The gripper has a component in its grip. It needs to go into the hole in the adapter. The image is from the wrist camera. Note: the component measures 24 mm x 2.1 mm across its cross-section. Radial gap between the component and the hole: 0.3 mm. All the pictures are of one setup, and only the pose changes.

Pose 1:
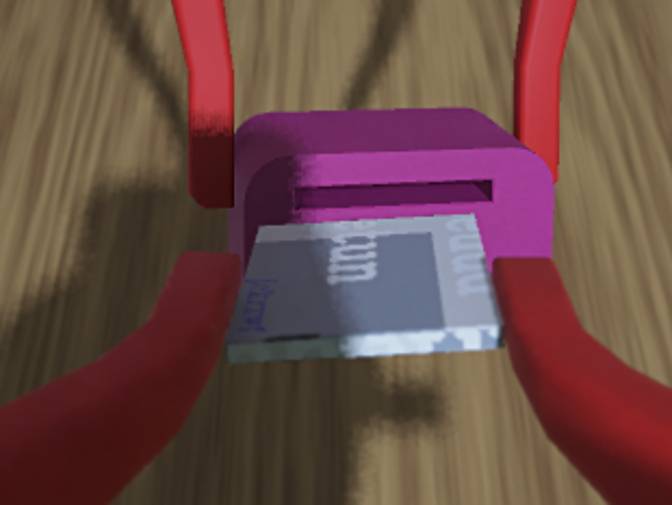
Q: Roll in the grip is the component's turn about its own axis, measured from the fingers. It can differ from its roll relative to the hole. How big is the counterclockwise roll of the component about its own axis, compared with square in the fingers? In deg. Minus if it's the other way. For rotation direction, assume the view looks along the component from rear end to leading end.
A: 4
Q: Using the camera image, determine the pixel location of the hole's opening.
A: (396, 195)

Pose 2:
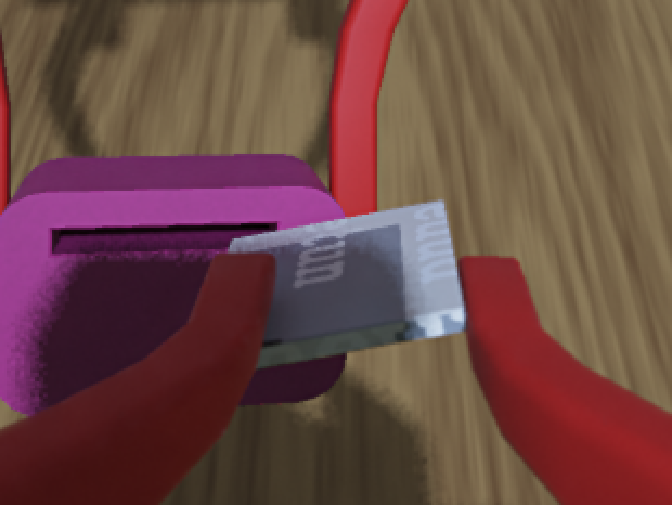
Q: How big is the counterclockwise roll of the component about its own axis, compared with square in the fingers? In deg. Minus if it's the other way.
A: 12
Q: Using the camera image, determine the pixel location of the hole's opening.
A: (166, 238)
